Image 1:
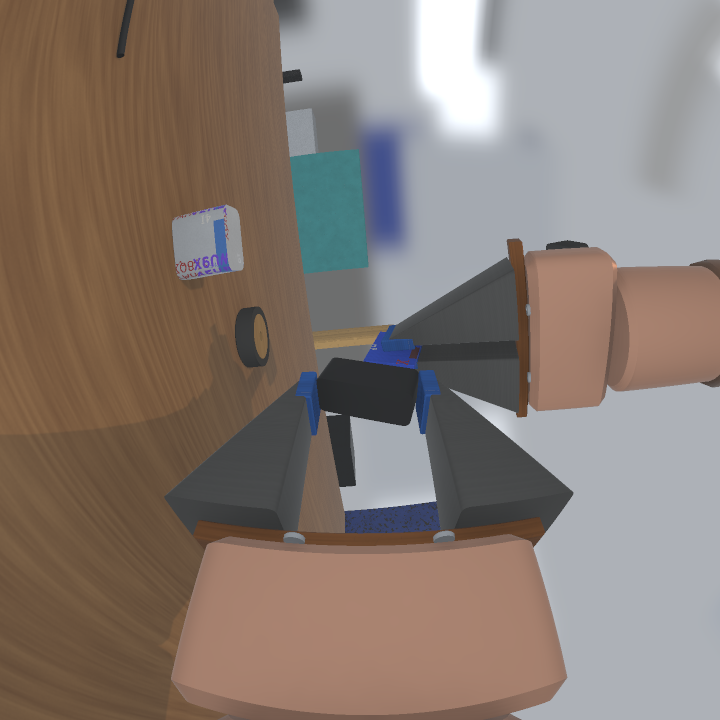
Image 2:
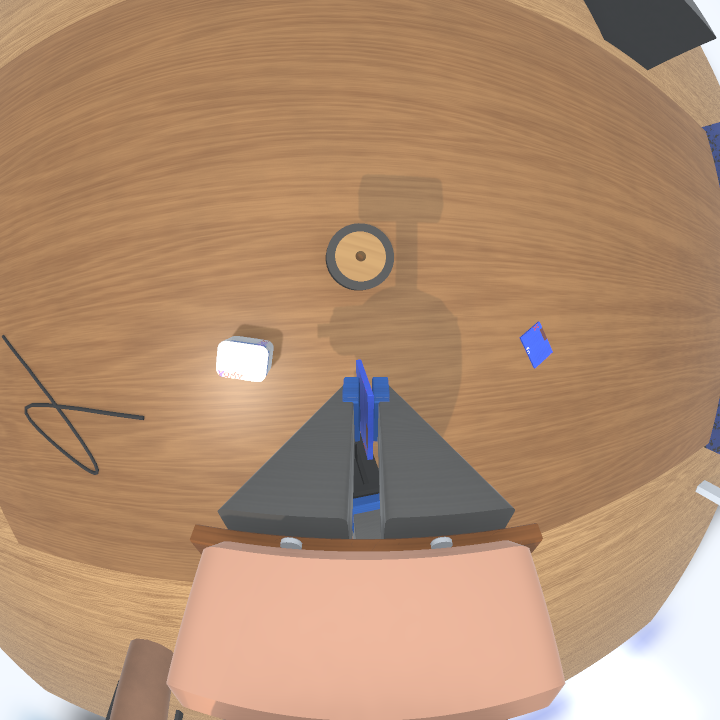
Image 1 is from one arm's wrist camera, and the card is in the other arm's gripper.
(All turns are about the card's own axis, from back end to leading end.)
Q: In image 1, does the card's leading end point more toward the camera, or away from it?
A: Toward

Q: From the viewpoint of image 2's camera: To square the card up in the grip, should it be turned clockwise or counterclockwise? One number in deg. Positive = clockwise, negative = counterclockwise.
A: +11
